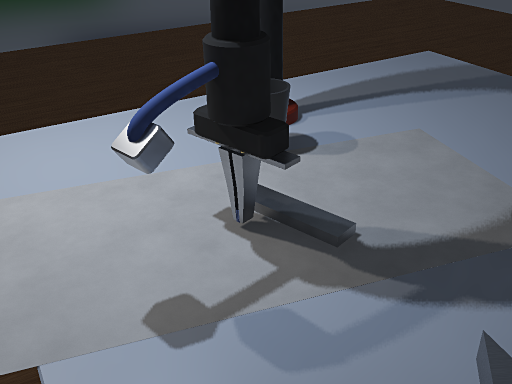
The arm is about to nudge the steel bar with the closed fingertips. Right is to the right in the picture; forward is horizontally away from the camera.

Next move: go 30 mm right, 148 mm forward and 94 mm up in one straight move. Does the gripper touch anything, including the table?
No
